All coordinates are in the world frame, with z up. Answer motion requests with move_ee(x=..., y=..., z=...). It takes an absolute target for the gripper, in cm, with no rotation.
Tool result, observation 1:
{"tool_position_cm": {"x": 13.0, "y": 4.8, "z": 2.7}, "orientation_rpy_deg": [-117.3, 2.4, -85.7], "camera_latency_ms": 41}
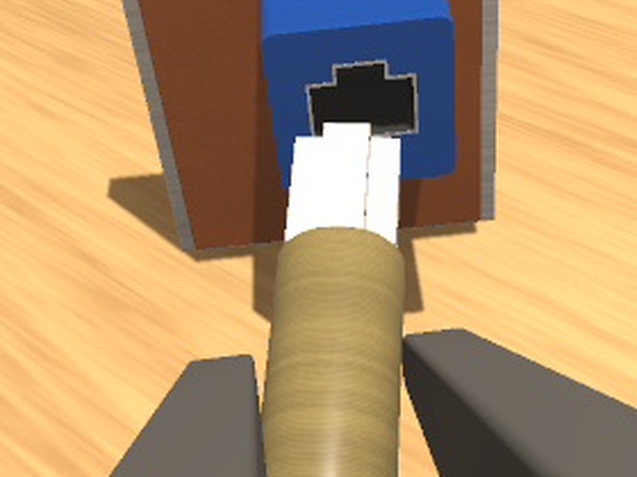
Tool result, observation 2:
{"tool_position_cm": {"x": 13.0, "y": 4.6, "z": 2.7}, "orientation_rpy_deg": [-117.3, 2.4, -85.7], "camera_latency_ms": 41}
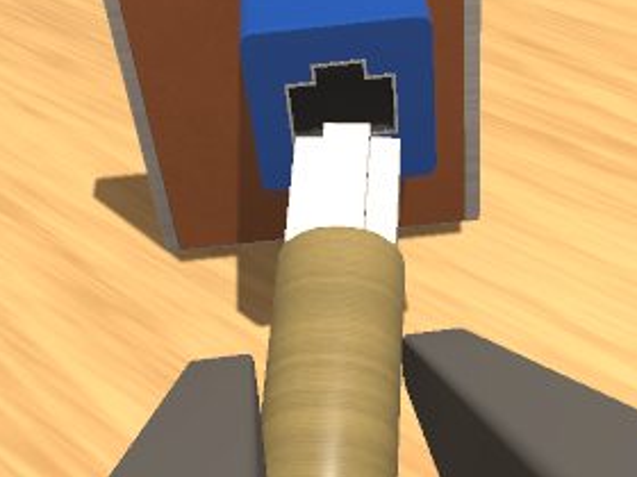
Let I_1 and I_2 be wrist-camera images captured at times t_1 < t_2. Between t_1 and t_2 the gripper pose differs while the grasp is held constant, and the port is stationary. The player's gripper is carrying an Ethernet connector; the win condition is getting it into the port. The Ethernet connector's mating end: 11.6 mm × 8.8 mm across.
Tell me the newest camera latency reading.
41 ms

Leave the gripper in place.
move_ee(x=13.0, y=4.6, z=2.7)

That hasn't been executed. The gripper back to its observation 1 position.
move_ee(x=13.0, y=4.8, z=2.7)
